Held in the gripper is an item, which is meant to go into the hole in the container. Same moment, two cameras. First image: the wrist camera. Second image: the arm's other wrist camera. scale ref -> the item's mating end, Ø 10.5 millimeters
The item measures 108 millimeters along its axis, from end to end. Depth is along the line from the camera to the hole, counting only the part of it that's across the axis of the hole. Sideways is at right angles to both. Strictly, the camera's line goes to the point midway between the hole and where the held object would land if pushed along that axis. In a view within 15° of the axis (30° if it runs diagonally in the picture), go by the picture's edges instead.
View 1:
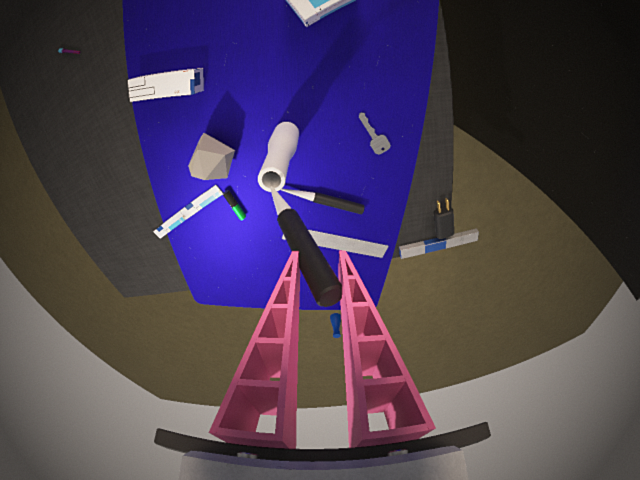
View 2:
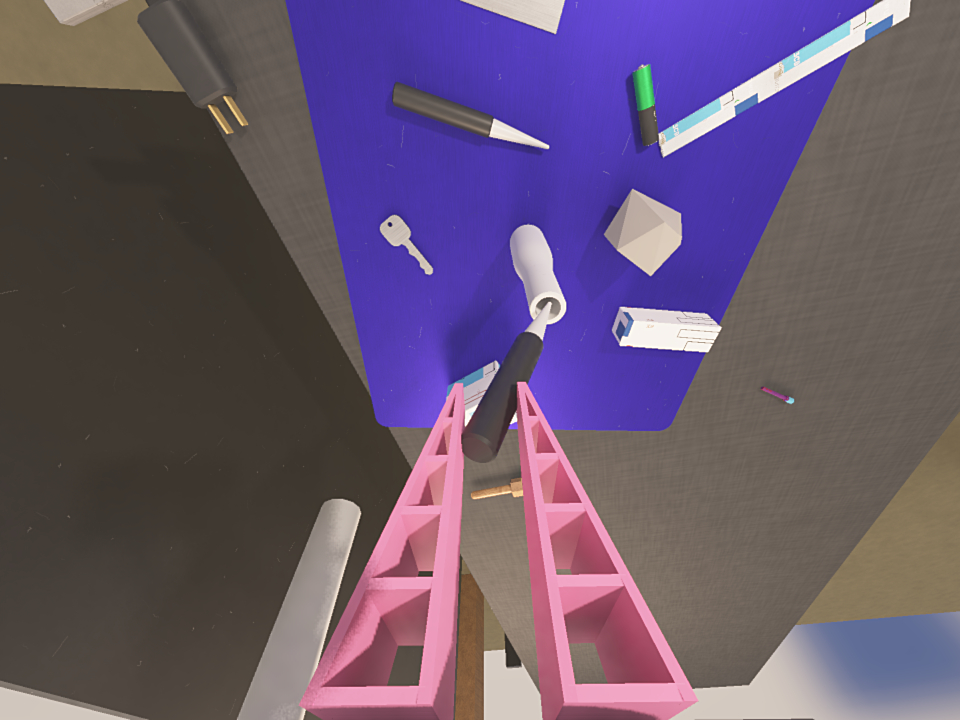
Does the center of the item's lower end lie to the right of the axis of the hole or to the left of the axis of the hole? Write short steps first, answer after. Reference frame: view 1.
Leading end at [271, 187], hole at [271, 180]
Gap along the axis ≈ 3.2 mm
Pushed straight in, it lands at [272, 185]
Its miss has a component of 2.3 px to the right
Scale that way ≈ 1.35 px/mm
Offset = 2.3 / 1.35 = 1.7 mm
=> right
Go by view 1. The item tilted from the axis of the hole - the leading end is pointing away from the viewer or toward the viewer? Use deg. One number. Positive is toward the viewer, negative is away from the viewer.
-8
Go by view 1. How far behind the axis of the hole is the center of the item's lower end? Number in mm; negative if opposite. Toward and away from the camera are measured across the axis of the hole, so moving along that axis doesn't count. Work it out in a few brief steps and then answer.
View 1: leading end at [271, 187], hole at [271, 180]
View 2: leading end at [549, 303], hole at [548, 308]
Let g be the gap along the axis, d the offset away from view 1's camera, and s the offset to the right in view 1
s ≈ 1.7 mm
In view 1 it looks 5.3 mm out along the axis: 0.46 g + 0.89 d - 0.01 s = 5.3
In view 2 it looks -2.3 mm out along the axis: 0.48 g - 0.66 d - 0.58 s = -2.3
Solving: g = 3.2 mm, d = 4.3 mm
=> +4.3
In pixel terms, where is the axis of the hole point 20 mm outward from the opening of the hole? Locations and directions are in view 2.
[553, 326]
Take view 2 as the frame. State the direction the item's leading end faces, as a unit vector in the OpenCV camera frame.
[0.35, -0.56, 0.75]
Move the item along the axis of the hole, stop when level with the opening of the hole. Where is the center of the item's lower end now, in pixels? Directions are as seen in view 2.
[548, 301]
